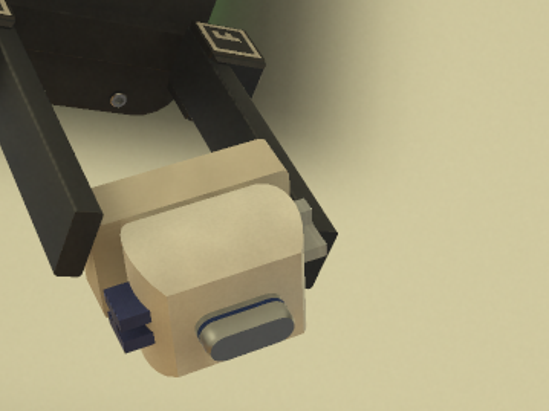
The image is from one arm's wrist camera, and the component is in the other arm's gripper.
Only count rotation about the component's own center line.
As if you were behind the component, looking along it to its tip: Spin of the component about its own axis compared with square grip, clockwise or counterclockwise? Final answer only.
Clockwise
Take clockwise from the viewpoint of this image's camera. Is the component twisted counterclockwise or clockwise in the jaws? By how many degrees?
Counterclockwise, 25°
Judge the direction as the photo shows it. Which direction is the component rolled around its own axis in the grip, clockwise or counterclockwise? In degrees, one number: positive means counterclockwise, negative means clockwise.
25
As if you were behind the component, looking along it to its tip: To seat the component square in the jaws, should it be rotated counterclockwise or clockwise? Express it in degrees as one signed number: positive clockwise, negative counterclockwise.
-25
